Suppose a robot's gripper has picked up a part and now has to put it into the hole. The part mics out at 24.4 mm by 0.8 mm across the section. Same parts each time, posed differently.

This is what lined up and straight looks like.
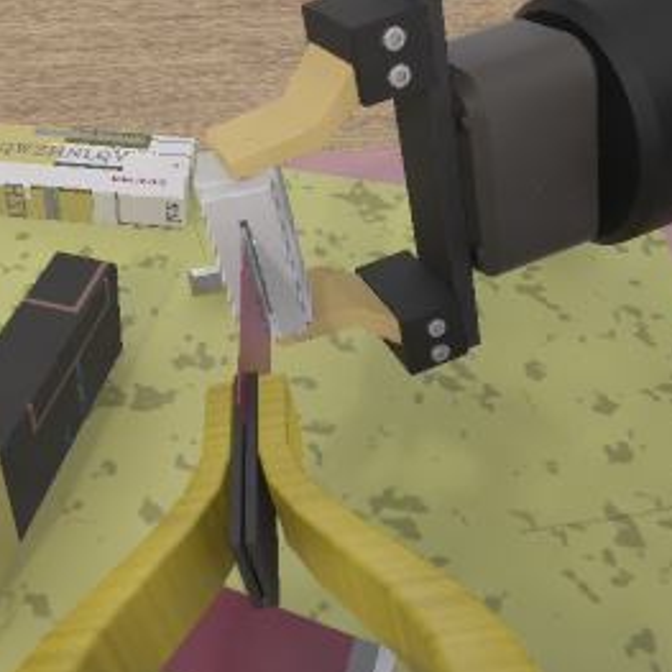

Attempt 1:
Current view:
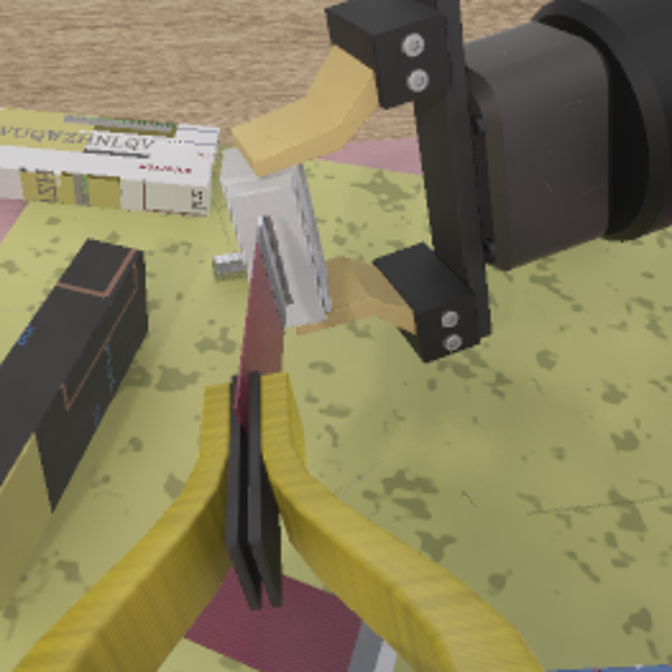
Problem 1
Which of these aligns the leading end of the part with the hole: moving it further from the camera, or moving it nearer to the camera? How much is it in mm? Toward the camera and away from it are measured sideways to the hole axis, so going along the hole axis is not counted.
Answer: 7 mm further

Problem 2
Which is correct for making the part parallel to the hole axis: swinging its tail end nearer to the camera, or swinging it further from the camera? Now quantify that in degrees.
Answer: 2.3° nearer

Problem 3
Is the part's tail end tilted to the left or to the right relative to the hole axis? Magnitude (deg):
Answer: 2.6° left

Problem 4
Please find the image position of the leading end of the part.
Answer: [273, 263]

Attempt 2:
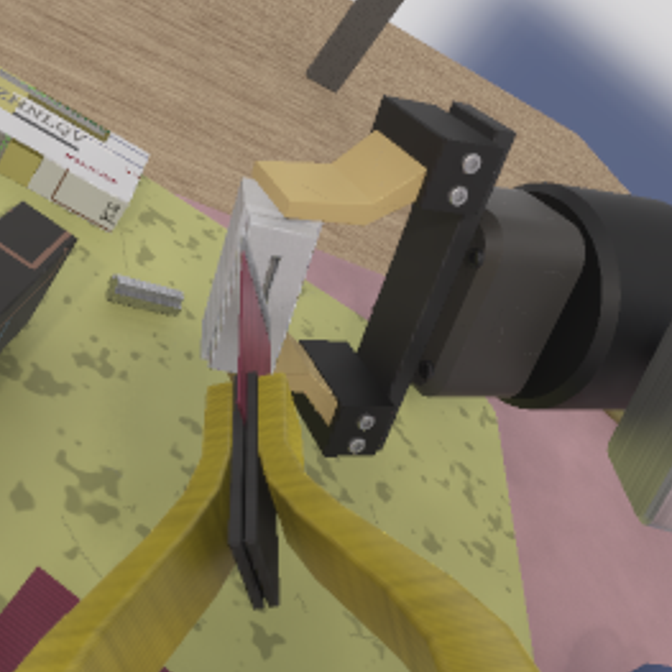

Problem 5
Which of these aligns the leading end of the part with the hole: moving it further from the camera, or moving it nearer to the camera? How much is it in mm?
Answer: 9 mm further

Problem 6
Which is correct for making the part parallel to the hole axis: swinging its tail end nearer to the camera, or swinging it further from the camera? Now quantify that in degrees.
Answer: 4.2° nearer

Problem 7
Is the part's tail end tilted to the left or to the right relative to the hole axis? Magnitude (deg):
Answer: 3.2° left

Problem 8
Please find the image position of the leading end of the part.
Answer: [256, 274]

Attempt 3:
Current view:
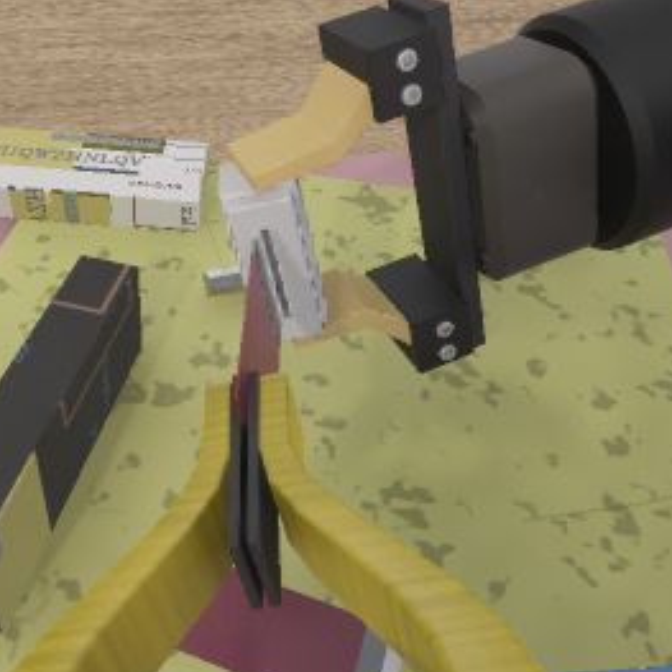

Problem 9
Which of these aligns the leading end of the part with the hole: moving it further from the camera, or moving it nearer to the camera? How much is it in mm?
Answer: 7 mm further

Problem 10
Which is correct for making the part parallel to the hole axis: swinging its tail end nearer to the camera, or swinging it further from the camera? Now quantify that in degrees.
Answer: 1.5° further

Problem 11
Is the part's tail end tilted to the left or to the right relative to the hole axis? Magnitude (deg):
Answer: 3.1° left

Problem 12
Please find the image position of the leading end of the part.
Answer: [268, 277]

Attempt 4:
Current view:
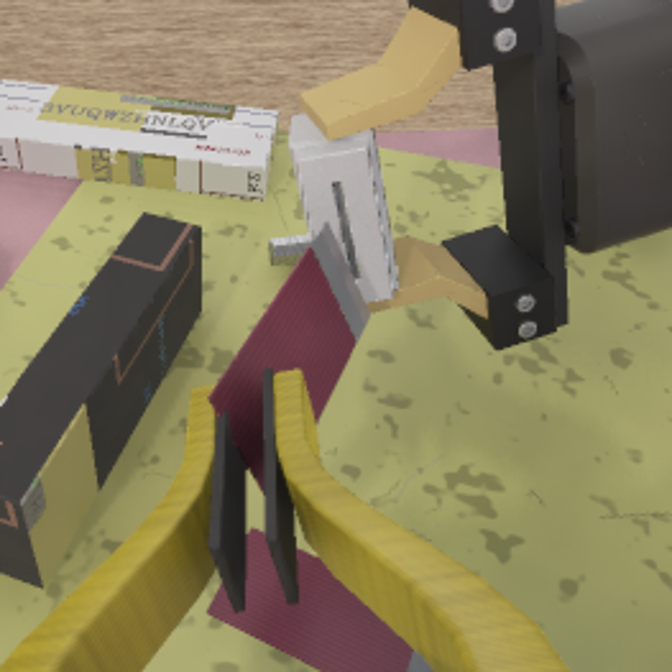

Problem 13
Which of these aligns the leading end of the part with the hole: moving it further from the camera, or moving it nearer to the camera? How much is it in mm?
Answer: 4 mm nearer

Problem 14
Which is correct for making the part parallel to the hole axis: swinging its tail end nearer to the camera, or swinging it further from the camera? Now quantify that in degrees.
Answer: 1.8° nearer

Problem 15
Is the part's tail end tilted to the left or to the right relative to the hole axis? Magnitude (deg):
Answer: 18.2° left

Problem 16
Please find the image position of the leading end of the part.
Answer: [348, 269]

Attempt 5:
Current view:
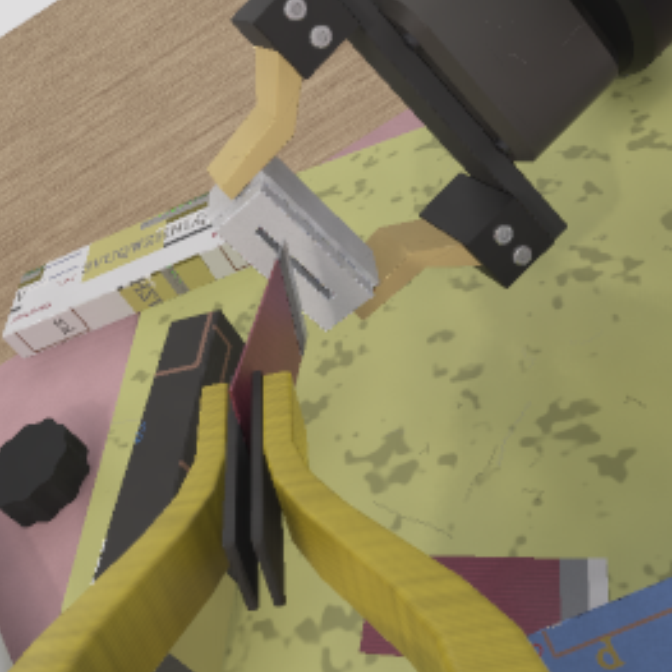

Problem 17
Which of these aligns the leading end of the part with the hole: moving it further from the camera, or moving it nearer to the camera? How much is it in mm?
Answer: 0 mm

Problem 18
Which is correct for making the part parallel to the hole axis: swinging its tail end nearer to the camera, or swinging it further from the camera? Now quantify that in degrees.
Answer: 3.7° further

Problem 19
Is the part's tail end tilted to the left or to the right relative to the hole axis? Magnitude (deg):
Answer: 9.1° left

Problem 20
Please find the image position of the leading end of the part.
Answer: [295, 288]
